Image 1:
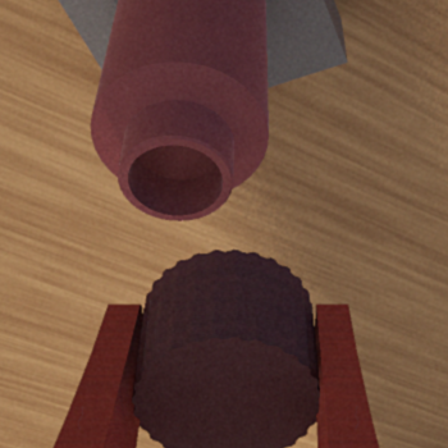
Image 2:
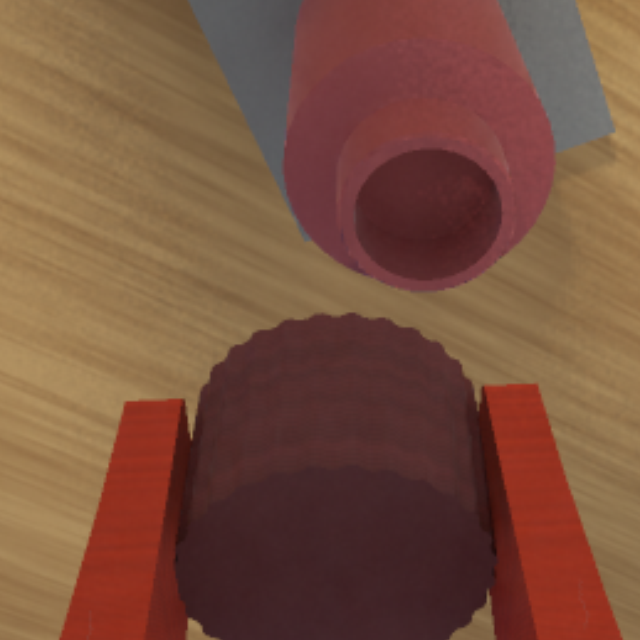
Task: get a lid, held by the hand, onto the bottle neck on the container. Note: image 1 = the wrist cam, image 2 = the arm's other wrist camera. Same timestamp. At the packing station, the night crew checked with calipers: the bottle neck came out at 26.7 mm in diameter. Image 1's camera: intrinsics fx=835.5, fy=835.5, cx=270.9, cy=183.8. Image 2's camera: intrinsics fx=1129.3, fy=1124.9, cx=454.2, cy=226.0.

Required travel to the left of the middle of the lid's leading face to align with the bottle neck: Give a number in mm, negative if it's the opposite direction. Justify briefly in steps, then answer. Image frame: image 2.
Leading end at (339, 419), bottle neck at (428, 216)
Gap along the axis ≈ 42.0 mm
Pushed straight on, it lands at (338, 242)
Its miss has a component of 92.0 px to the left
Scale that way ≈ 6.83 px/mm
Offset = 92.0 / 6.83 = 13.5 mm
Answer: -13.5

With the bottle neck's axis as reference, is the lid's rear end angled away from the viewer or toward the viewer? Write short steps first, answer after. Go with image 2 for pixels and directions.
If it were straight, the lid would be seen about 38° from end-on
It's seen about 45° from end-on
Its rear end leans 45 - 38 = 7° away from the viewer, so its leading end points toward the viewer
Answer: Away

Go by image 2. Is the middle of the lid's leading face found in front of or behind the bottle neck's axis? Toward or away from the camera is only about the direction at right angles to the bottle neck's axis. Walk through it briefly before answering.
Image 2: leading end at (339, 419), bottle neck at (428, 216)
Image 1: leading end at (228, 314), bottle neck at (175, 181)
Let g be the gap along the axis, d the offset away from image 2's camera, and s the offset to the right in image 2
s ≈ -13.5 mm
In image 2 it looks 21.5 mm out along the axis: 0.47 g + 0.88 d + 0.08 s = 21.5
In image 1 it looks 24.0 mm out along the axis: 0.68 g - 0.72 d + 0.16 s = 24.0
Solving: g = 41.9 mm, d = 3.3 mm
Answer: Behind
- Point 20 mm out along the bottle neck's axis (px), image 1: (169, 245)
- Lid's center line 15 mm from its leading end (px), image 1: (227, 374)
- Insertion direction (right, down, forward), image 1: [-0.02, -0.67, 0.74]
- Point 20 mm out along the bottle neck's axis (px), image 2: (439, 287)
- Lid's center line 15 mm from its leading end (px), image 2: (337, 523)
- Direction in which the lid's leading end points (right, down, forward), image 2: [-0.07, -0.58, 0.81]
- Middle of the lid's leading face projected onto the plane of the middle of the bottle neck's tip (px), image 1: (232, 167)
